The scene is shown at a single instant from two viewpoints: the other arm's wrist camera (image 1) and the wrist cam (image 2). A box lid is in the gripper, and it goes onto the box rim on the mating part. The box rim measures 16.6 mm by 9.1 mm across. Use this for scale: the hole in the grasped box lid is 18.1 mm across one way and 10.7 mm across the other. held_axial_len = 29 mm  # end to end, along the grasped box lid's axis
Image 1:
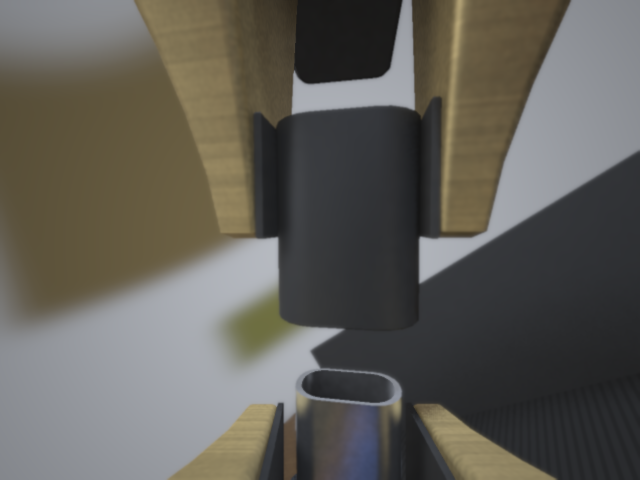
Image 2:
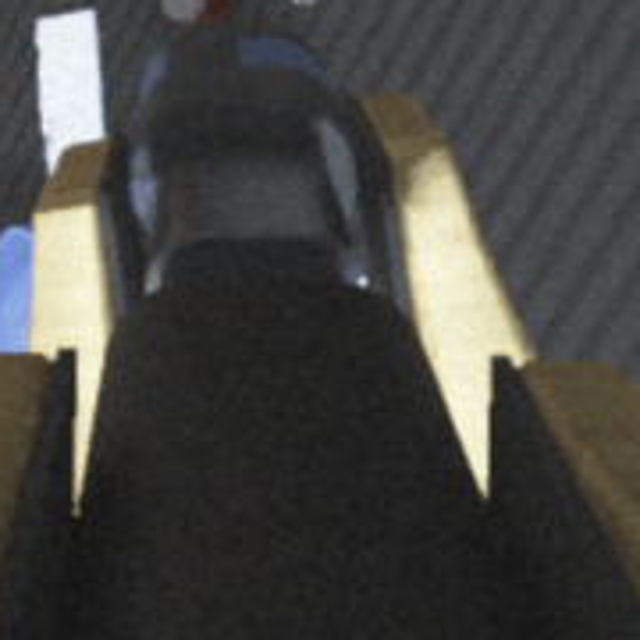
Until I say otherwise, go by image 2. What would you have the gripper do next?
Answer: It's lined up and straight, so guide it straight on.
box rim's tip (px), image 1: (347, 384)
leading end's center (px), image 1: (347, 313)
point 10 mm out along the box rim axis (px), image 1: (347, 322)
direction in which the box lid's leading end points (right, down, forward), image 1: [0.01, 1.00, 0.05]
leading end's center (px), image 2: (265, 383)
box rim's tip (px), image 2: (255, 291)
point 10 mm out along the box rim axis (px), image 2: (263, 370)
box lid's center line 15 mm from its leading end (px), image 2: (284, 570)
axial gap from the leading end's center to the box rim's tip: 11.4 mm
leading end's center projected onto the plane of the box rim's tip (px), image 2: (255, 291)
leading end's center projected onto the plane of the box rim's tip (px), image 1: (347, 384)
